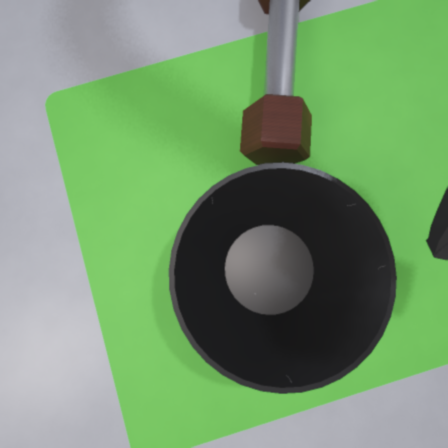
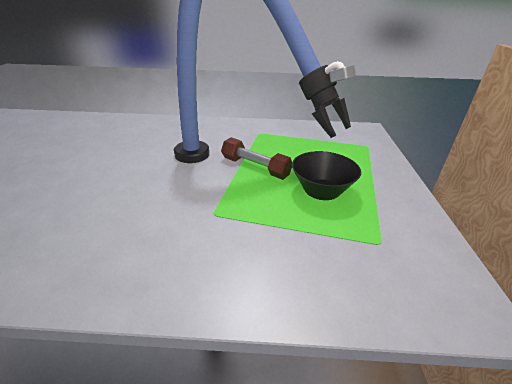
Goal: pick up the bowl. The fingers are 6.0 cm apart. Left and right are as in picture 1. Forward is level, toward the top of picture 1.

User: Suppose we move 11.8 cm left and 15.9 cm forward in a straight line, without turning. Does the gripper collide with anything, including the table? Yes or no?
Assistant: No
